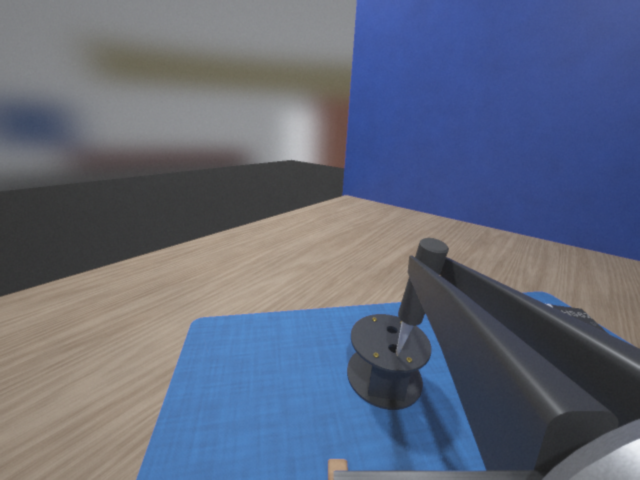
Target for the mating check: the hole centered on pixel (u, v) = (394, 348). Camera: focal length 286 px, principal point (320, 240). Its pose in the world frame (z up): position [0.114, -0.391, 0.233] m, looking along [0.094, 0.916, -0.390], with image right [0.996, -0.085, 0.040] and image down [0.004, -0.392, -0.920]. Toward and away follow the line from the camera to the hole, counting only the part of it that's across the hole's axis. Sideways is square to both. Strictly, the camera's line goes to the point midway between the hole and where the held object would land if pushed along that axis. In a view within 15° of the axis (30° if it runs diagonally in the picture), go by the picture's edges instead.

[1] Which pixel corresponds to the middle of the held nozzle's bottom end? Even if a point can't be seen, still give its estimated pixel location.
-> (397, 354)
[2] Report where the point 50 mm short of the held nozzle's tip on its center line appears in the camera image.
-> (414, 304)
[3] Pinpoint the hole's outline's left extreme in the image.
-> (388, 346)
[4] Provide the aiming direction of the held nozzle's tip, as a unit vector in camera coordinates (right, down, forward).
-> [-0.09, 0.86, 0.50]
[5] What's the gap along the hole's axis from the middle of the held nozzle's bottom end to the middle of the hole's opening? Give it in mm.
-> 1.6 mm
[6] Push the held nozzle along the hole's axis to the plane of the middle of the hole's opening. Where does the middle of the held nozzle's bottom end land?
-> (396, 356)
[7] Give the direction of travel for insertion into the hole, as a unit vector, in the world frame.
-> [0.00, 0.00, -1.00]
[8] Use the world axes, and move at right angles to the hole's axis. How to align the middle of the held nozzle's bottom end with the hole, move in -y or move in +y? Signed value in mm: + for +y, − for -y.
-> 8.0
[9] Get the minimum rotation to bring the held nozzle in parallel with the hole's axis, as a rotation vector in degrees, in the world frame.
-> [-7, -2, 0]
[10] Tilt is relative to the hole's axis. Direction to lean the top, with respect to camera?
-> Away from the camera.
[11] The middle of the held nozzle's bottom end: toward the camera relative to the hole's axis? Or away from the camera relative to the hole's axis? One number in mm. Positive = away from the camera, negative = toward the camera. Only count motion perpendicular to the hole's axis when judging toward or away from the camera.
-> -7.6
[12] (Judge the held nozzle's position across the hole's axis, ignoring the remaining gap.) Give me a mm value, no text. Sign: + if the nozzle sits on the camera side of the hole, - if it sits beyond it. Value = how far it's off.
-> 7.6
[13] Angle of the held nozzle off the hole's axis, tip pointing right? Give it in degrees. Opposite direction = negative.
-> -5.2
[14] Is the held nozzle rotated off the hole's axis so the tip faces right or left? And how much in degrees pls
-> Left, 5.2 deg
